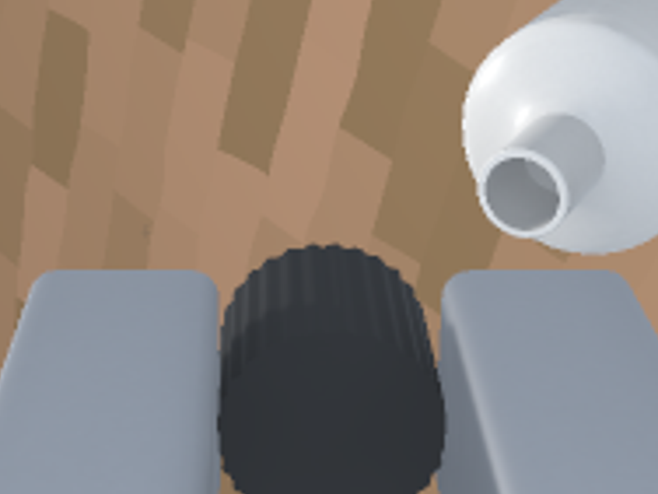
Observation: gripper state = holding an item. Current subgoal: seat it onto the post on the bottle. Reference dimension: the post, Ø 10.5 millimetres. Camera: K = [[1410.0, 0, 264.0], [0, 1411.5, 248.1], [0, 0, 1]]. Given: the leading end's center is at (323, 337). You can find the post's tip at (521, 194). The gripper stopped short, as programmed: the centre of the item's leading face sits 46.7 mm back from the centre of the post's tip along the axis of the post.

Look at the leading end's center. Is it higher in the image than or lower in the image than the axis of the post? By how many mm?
Higher, 5.2 mm

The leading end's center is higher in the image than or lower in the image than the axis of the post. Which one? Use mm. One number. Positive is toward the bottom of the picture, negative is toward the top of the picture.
-5.2

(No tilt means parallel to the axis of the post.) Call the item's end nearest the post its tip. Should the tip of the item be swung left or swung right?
It should be swung right.

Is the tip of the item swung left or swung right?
It's swung left.
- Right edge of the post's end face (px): (567, 204)
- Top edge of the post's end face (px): (525, 150)
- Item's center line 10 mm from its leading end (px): (328, 398)
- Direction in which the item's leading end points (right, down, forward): [0.00, -0.40, 0.92]
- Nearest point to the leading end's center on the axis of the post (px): (320, 391)
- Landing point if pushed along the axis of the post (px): (527, 150)
